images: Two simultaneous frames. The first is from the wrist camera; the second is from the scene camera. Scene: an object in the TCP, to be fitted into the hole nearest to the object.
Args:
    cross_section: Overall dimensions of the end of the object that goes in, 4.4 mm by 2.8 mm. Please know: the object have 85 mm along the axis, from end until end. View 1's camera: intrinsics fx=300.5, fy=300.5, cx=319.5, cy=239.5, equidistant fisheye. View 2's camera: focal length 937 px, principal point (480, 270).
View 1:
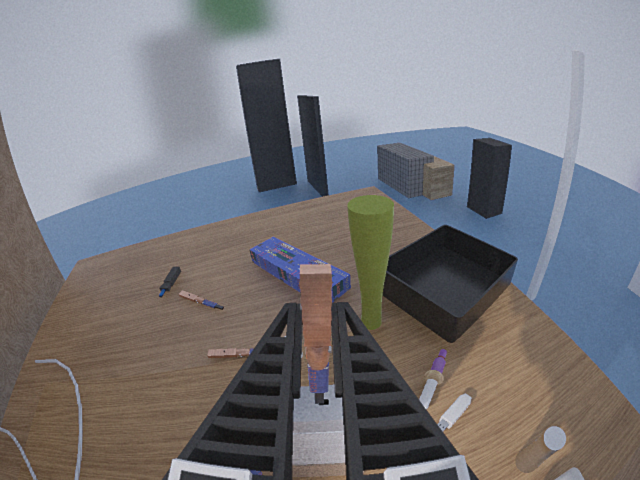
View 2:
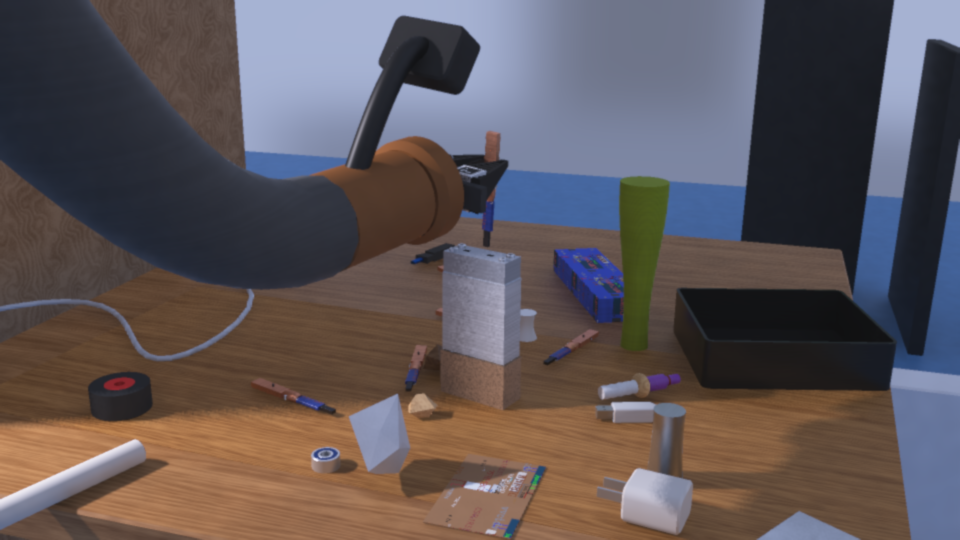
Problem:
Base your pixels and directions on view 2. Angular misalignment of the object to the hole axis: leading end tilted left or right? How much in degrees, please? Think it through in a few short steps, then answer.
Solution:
Leading end at (486, 246)
50 mm back along its center line: (490, 180)
If it were straight, that would be at (487, 178)
The difference has a component of 3.4 px right
At about 1.42 px/mm, that's 3.4 / 1.42 = 2.4 mm
Its top leans asin(2.4 / 50) = 3° that way, so its leading end points left
So: Left, 3 deg
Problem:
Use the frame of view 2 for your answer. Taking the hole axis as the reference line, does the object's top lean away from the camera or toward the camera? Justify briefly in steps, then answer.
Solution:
If it were straight, the object would be seen about 74° from end-on
It's seen about 69° from end-on
Its top leans 74 - 69 = 5° toward the camera, so its leading end points away from the camera
So: Toward
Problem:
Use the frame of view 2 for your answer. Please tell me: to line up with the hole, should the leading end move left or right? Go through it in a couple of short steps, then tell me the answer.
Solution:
Leading end at (486, 246), hole at (490, 255)
Gap along the axis ≈ 7.6 mm
Pushed straight in, it lands at (486, 256)
Its miss has a component of 4.3 px left
Scale that way ≈ 1.37 px/mm
Offset = 4.3 / 1.37 = 3.1 mm
So: Right
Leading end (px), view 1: (319, 401)
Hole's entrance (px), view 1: (323, 402)
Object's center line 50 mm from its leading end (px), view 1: (317, 342)
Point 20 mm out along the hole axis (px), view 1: (319, 382)
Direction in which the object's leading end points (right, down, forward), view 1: [0.01, 0.83, 0.55]
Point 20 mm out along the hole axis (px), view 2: (490, 229)
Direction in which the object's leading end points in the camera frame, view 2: [-0.06, 0.92, 0.39]
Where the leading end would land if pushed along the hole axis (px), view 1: (320, 408)
